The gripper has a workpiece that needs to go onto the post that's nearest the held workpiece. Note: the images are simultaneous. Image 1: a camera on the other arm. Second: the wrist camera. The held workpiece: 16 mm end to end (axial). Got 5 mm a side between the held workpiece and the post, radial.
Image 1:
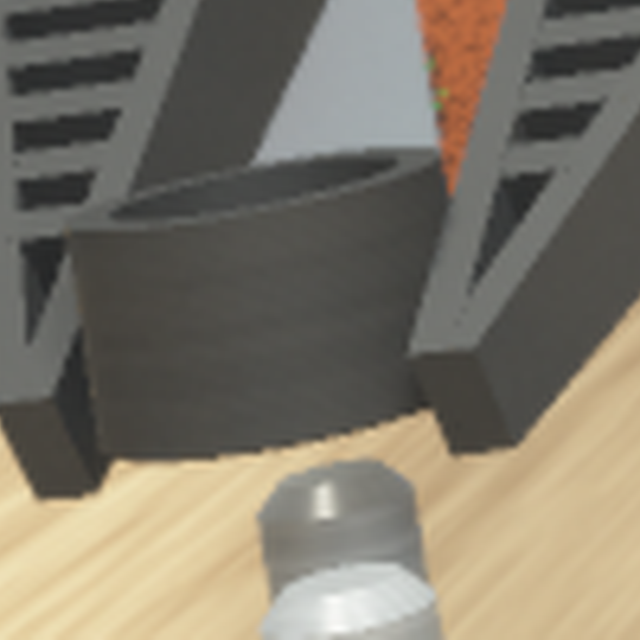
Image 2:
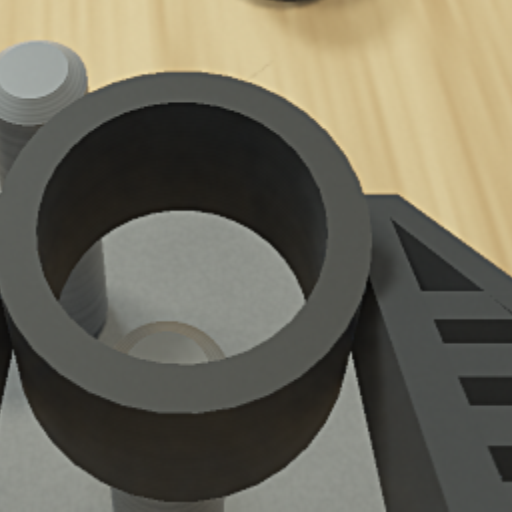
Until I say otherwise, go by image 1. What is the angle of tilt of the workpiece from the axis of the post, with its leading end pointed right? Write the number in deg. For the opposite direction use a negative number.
0
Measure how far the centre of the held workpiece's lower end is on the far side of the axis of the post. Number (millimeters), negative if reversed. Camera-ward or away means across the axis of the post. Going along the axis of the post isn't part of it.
-1
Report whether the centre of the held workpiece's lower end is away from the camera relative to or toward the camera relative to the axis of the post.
Toward
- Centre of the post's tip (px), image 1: (330, 473)
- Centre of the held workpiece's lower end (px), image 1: (290, 412)
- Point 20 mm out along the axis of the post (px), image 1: (285, 201)
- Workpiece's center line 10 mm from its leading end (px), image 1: (268, 275)
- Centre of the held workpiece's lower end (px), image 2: (182, 324)
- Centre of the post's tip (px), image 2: (166, 375)
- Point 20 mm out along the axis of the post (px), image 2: (164, 256)
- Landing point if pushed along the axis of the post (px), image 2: (181, 351)
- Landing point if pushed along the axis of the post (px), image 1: (302, 482)
